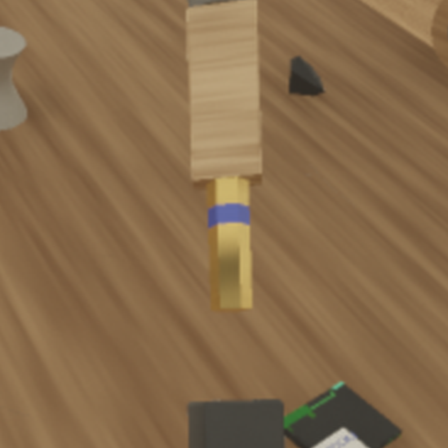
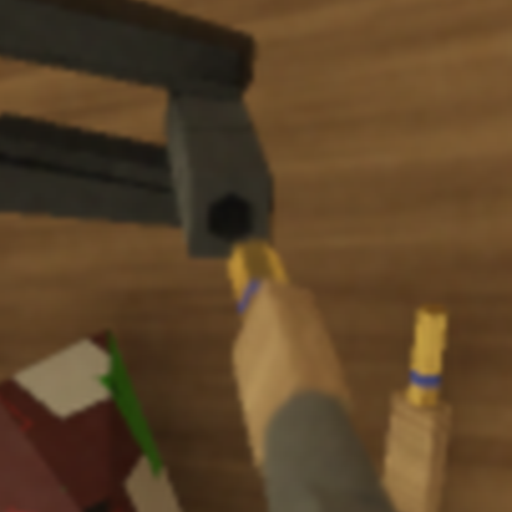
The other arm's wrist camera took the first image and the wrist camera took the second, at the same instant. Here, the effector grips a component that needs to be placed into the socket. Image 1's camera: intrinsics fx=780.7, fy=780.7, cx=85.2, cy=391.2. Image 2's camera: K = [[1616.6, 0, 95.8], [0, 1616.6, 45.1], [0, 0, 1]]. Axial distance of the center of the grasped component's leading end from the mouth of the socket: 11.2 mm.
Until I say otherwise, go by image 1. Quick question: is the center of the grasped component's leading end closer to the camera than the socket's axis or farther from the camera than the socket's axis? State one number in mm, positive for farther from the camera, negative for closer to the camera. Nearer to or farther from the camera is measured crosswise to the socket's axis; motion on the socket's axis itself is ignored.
1.3
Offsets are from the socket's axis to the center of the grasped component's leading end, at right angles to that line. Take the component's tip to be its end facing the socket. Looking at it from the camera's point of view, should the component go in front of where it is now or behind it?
front
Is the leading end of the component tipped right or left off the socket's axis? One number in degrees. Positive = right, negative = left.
0
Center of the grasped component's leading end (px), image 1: (231, 310)
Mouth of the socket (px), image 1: (233, 400)
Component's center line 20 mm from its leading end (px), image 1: (226, 149)
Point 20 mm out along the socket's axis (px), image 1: (228, 237)
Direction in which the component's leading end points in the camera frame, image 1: [0.03, 1.00, -0.01]
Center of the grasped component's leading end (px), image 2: (253, 261)
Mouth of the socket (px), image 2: (231, 218)
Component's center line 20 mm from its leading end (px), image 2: (278, 344)
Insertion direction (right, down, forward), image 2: [-0.01, -0.24, 0.97]
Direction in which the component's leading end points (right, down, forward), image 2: [-0.01, -0.24, 0.97]
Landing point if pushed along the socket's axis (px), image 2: (242, 222)
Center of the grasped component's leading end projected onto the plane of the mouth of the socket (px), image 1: (234, 400)
